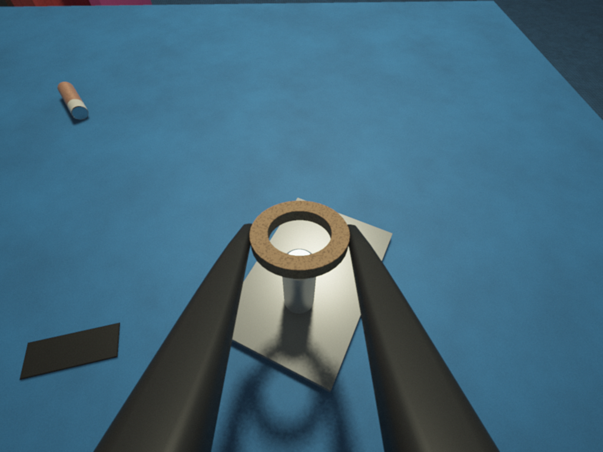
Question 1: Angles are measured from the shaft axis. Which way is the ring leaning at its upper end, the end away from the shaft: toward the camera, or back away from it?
Back away from it

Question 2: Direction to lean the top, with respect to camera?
Toward the camera.

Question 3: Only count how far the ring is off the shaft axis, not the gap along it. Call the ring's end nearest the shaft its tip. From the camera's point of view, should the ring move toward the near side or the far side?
Toward the far side.
